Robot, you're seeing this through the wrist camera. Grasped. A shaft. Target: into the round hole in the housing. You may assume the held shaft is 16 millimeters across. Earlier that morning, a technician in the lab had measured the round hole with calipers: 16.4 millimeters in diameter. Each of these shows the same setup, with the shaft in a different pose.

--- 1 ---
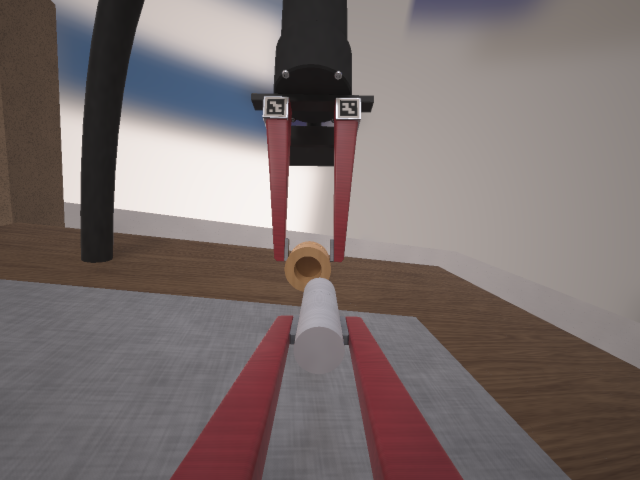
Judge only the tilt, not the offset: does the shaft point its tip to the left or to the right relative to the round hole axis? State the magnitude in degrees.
0°
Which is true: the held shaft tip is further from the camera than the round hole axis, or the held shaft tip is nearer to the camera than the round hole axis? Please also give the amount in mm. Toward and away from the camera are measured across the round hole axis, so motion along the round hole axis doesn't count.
6 mm further
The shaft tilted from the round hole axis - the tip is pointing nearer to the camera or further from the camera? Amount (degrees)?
0°
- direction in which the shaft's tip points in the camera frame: [0.00, -0.15, 0.99]

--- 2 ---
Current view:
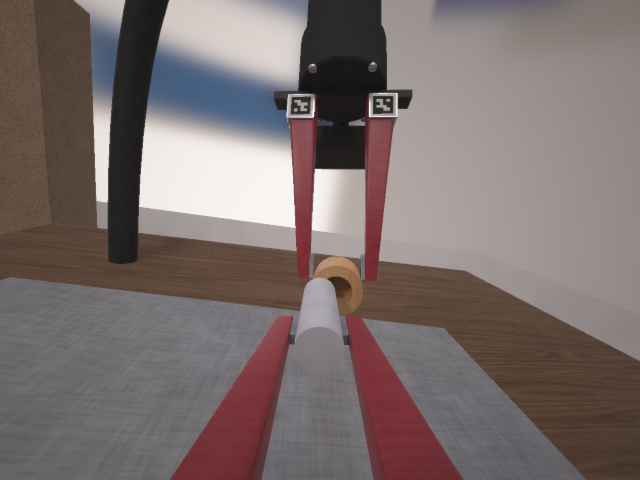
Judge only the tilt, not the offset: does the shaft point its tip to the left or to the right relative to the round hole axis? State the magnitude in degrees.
4° left
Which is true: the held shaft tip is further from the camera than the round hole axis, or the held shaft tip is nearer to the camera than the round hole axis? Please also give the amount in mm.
1 mm further
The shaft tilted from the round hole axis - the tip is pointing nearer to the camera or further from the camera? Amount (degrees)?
1° further
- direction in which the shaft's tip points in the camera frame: [0.00, -0.15, 0.99]

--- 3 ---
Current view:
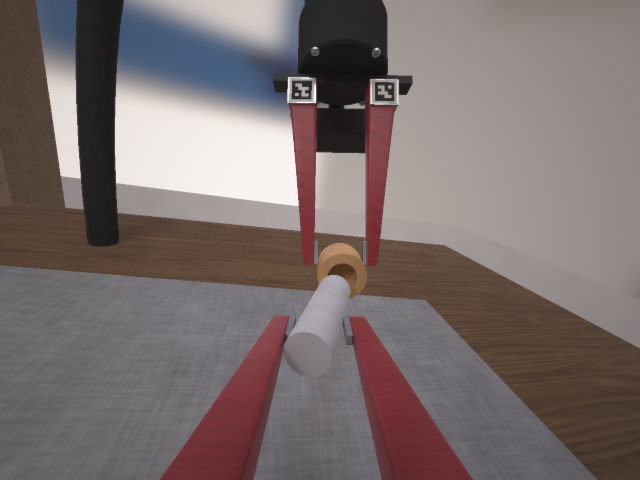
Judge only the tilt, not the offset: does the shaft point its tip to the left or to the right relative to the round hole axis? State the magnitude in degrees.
12° right
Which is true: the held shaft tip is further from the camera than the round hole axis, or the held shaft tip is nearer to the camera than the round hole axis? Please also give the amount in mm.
1 mm further
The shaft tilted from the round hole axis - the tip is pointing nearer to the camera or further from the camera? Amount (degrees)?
4° further
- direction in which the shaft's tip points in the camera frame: [0.22, -0.22, 0.95]

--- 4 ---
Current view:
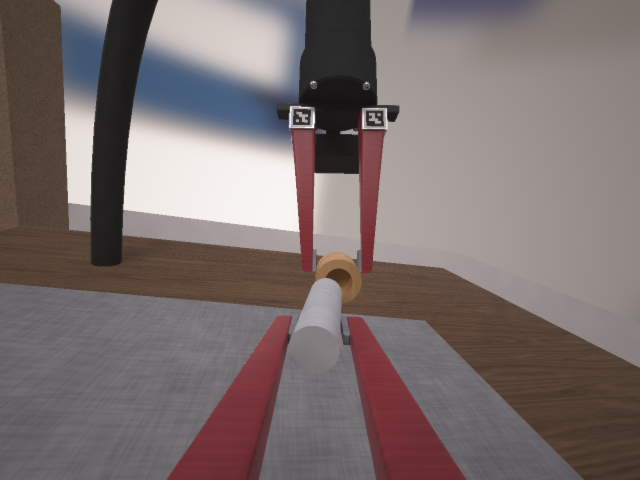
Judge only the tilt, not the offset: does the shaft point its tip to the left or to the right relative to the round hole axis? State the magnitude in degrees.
6° right
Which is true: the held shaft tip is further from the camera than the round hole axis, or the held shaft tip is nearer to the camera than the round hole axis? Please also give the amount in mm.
2 mm nearer
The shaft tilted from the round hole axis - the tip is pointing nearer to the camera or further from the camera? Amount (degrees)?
1° further
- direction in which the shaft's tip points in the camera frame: [0.10, -0.14, 0.99]

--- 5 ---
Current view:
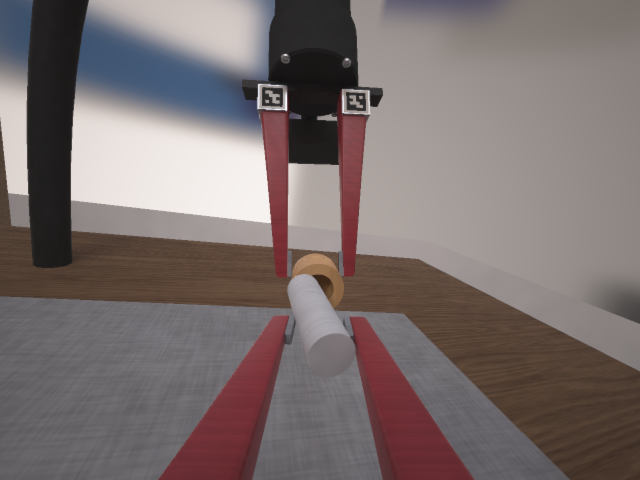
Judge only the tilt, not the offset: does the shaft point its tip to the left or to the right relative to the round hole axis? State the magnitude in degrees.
8° left
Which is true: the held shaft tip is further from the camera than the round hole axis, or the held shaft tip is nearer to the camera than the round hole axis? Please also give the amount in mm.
2 mm nearer
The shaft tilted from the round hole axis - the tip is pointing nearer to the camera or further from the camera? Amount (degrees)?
4° nearer
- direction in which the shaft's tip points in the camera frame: [-0.25, -0.24, 0.94]

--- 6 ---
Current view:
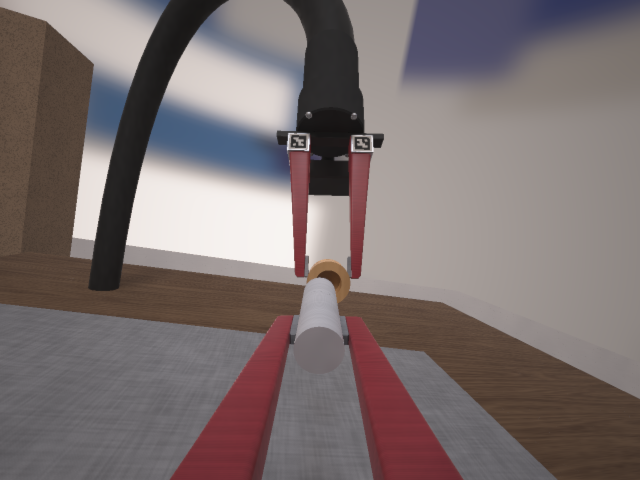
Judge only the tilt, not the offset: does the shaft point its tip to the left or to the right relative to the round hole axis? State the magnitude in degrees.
0°
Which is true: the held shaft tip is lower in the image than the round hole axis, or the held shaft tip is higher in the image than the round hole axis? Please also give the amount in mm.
0 mm
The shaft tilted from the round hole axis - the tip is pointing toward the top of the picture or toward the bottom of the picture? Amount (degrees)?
9° up
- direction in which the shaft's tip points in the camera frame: [0.00, -0.15, 0.99]

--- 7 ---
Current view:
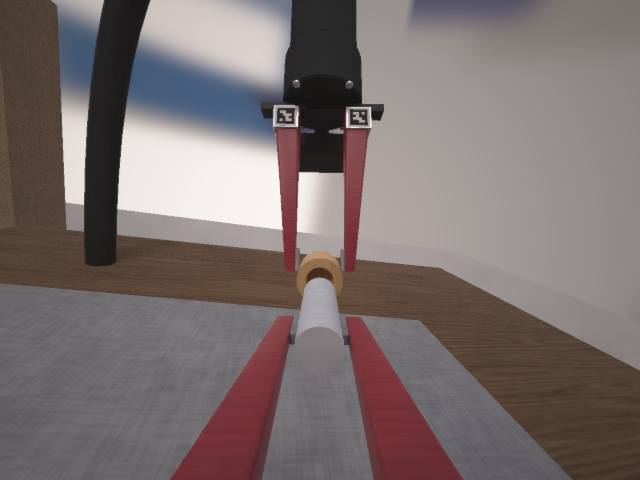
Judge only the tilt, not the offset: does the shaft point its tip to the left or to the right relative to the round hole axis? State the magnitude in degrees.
0°
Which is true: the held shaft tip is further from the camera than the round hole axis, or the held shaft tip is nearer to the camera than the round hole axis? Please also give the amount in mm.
0 mm
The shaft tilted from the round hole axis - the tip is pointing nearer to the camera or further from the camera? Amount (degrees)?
0°
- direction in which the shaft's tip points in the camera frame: [0.00, -0.15, 0.99]

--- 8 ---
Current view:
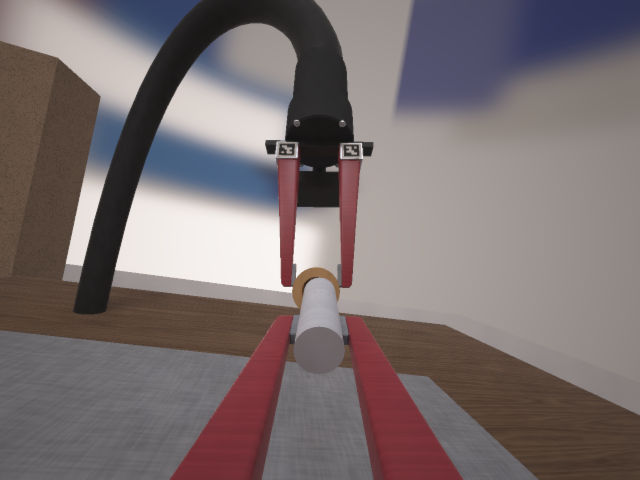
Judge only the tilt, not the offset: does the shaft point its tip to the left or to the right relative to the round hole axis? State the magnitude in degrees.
0°
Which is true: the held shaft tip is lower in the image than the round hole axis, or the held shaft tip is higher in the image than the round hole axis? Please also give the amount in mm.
1 mm higher
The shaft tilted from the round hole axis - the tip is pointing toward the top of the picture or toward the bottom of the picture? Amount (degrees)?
14° up
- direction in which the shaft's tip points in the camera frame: [0.00, -0.15, 0.99]
